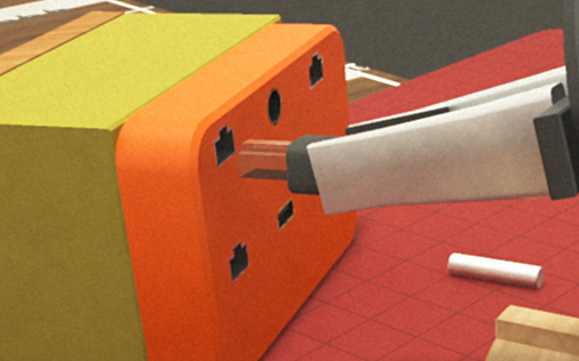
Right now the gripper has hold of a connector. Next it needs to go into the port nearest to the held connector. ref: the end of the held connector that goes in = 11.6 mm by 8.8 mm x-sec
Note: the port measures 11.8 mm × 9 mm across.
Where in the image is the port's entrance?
x=224, y=147

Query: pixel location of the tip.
x=245, y=161

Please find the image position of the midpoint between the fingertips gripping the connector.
x=339, y=168

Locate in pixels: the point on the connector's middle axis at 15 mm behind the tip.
x=297, y=163

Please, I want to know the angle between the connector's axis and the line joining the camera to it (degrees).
66 degrees

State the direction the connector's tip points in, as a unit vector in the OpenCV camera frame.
[-0.96, -0.07, 0.29]

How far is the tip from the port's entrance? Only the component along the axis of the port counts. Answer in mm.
10 mm

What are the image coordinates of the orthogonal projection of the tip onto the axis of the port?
x=259, y=149

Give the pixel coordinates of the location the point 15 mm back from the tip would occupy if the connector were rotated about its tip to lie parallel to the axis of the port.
x=297, y=163

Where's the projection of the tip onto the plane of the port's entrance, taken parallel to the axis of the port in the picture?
x=210, y=159

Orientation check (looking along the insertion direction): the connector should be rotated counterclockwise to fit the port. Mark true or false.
True

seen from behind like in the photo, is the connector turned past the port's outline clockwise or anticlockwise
clockwise

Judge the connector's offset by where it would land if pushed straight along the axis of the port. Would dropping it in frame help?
No

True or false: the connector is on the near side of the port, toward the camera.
True
